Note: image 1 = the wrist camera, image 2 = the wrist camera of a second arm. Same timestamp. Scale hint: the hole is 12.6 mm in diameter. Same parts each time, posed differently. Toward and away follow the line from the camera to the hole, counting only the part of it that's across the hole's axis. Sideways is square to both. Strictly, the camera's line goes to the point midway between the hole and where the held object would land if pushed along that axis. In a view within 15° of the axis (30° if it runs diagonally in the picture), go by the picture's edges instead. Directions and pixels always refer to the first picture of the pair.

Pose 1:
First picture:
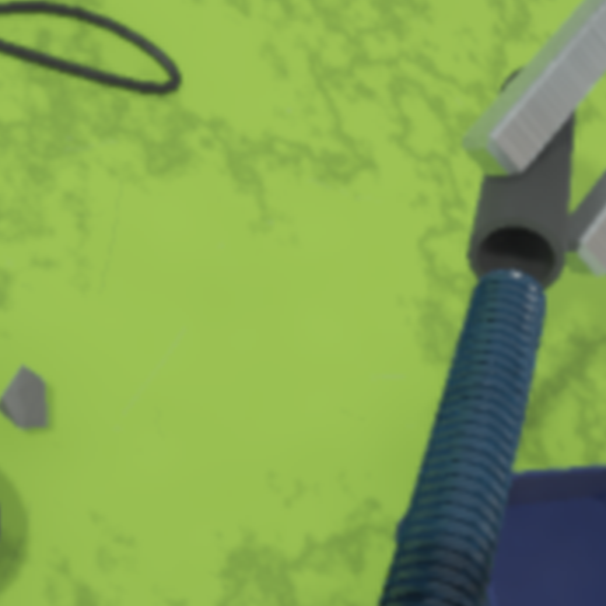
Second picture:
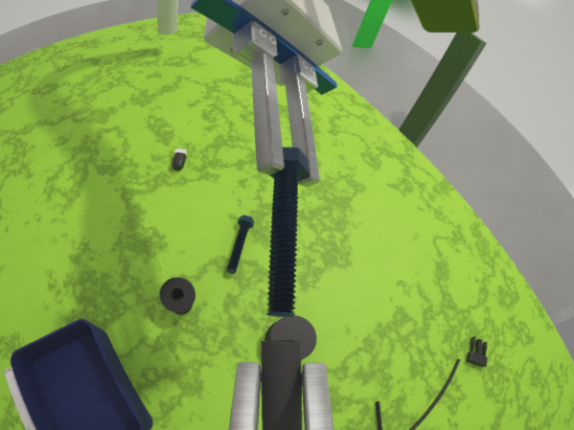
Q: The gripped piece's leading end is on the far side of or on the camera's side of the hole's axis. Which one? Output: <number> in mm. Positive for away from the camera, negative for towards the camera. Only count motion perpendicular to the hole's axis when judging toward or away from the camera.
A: 0.0
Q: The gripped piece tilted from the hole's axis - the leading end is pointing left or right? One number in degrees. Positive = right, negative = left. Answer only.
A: 4

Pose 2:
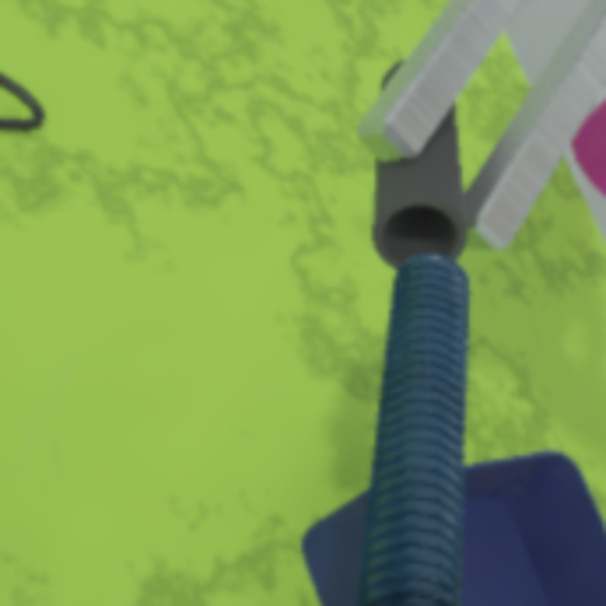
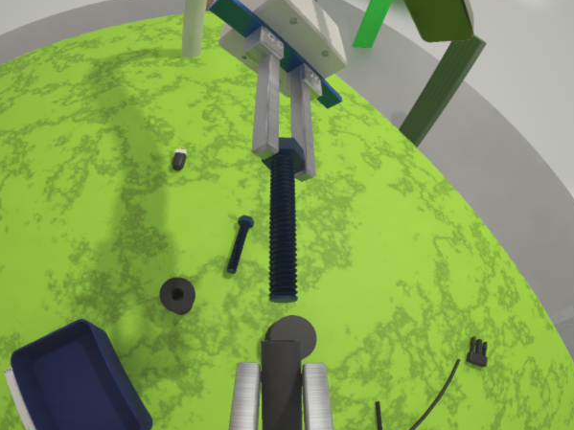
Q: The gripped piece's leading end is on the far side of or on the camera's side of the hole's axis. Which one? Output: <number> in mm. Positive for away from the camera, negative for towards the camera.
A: -2.7
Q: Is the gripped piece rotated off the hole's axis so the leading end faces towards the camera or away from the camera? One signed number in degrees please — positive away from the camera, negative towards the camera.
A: -3
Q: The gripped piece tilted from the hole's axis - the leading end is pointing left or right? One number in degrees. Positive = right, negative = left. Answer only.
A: 4

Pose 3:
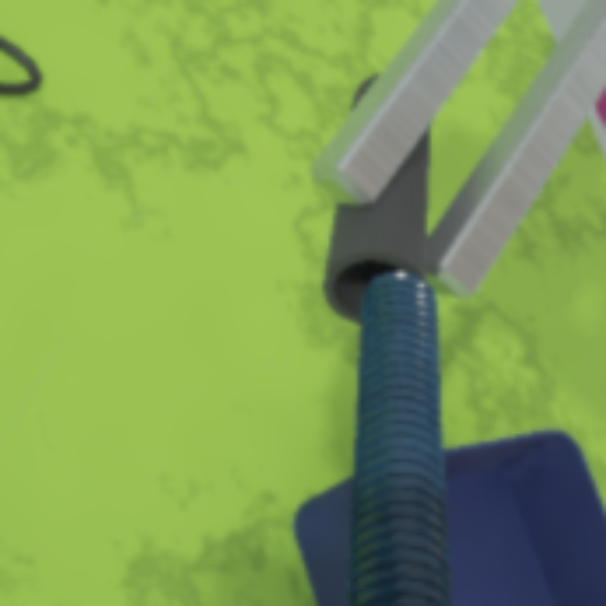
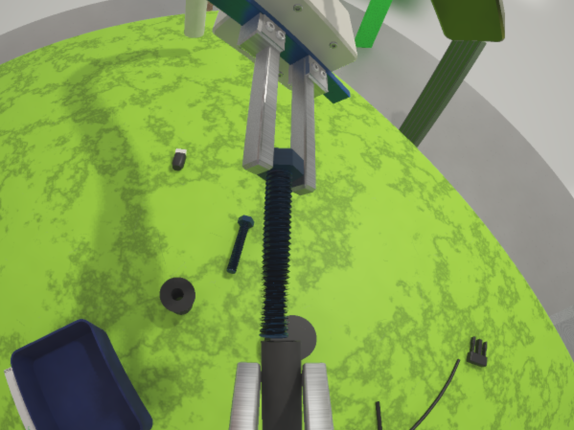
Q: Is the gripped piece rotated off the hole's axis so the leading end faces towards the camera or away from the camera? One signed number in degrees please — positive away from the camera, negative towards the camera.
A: 5
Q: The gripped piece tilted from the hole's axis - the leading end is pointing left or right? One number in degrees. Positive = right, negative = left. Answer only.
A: -2

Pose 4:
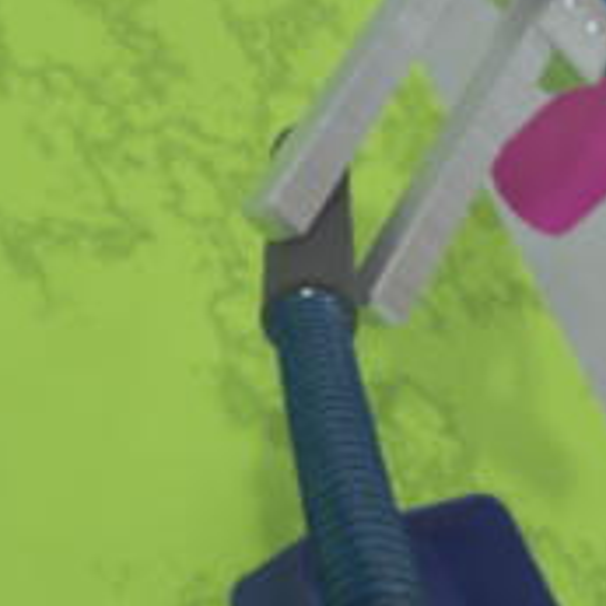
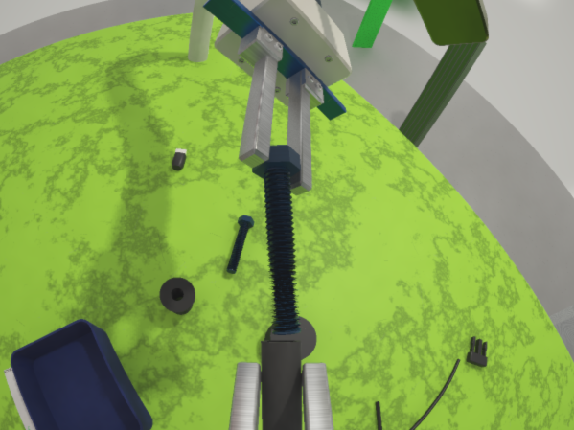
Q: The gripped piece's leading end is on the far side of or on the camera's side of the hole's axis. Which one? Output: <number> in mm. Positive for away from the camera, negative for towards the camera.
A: -3.0
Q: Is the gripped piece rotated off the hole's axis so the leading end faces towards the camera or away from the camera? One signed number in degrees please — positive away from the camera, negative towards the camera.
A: 2
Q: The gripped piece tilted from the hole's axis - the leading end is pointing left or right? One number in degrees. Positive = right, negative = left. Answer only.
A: -7

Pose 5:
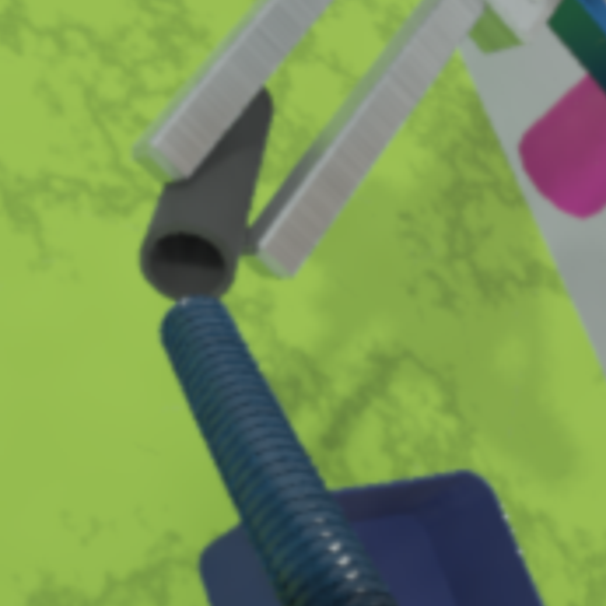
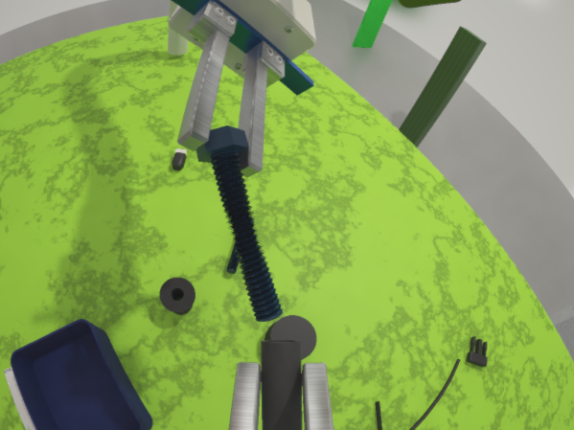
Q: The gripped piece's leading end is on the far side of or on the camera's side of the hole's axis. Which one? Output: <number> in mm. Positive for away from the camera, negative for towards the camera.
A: 2.9
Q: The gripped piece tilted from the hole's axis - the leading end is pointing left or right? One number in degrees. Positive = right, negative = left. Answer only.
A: -24
